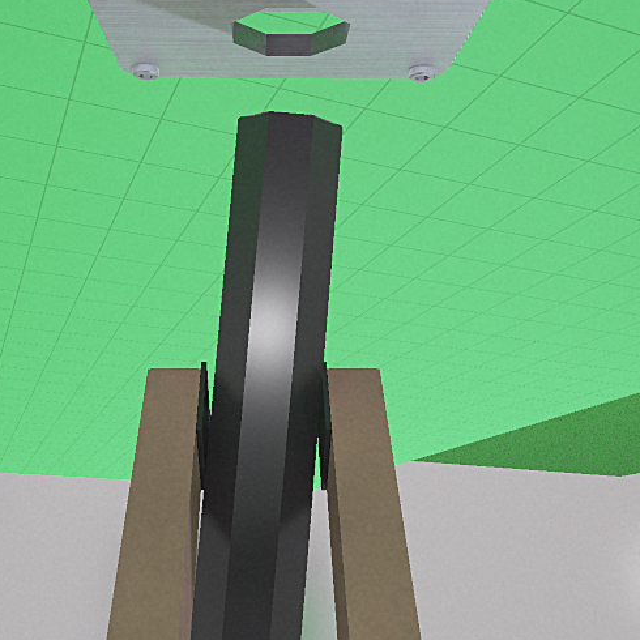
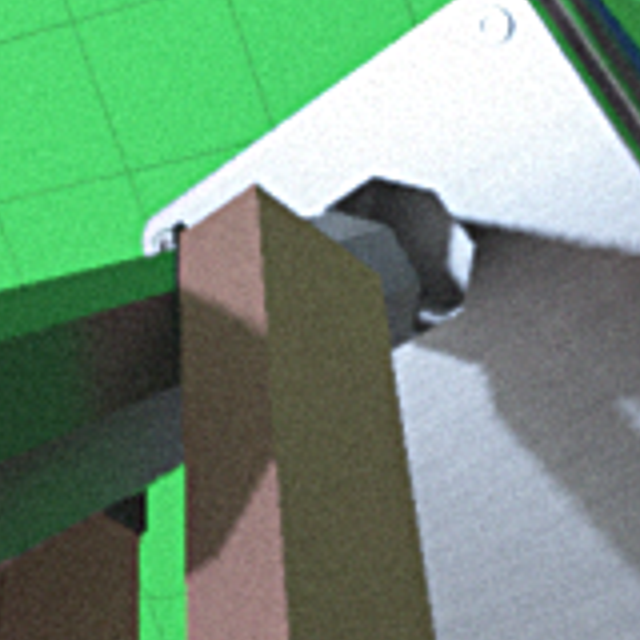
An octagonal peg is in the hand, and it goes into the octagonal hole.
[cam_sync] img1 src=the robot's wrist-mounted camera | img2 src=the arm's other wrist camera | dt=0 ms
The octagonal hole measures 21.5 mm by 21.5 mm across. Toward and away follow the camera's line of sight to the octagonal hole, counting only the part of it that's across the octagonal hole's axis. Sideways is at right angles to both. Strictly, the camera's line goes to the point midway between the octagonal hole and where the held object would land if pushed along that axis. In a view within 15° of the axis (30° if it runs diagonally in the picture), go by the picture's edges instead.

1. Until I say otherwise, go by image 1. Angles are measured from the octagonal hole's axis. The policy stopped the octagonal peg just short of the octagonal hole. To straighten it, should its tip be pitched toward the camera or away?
Its tip should be pitched away from the camera.
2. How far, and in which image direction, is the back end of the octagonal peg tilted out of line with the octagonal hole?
5° to the left
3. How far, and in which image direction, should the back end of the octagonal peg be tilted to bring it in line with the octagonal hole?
5° to the right
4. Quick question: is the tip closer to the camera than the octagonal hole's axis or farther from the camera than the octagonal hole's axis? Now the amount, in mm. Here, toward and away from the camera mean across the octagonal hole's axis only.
1 mm closer
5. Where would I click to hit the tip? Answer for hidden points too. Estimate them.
(290, 126)
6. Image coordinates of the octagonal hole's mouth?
(290, 33)
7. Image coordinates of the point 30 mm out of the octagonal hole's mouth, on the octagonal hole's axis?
(289, 192)
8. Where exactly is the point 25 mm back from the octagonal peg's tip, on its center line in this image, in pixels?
(278, 262)
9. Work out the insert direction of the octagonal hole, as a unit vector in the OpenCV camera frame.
[0.01, -0.99, 0.12]
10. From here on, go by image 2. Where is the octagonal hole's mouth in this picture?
(391, 258)
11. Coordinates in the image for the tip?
(344, 290)
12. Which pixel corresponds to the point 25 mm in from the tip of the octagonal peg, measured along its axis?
(269, 320)
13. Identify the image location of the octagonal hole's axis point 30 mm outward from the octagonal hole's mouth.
(302, 306)
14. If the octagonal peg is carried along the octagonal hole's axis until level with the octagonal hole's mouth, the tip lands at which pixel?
(394, 263)
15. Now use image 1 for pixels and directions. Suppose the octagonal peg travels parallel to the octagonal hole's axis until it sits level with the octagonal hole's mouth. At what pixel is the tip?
(290, 31)
